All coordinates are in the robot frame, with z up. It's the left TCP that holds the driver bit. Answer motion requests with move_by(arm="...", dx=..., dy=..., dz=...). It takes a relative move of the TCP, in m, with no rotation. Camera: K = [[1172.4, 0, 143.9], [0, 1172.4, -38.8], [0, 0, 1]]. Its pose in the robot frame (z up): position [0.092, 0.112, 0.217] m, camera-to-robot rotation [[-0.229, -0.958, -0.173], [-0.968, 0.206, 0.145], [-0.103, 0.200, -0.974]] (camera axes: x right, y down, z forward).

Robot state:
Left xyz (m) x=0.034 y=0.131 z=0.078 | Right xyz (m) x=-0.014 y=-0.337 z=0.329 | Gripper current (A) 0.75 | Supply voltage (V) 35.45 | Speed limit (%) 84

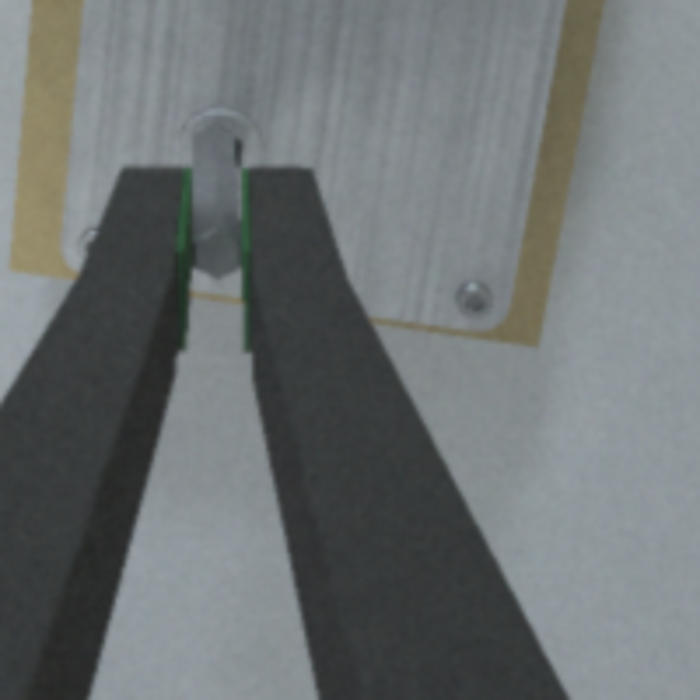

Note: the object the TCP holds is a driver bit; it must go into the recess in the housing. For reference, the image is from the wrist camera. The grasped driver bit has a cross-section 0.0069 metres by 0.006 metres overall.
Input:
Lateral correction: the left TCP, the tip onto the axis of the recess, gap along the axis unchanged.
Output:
move_by(arm="left", dx=-0.001, dy=-0.001, dz=0.000)
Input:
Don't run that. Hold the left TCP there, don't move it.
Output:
move_by(arm="left", dx=0.000, dy=0.000, dz=0.000)
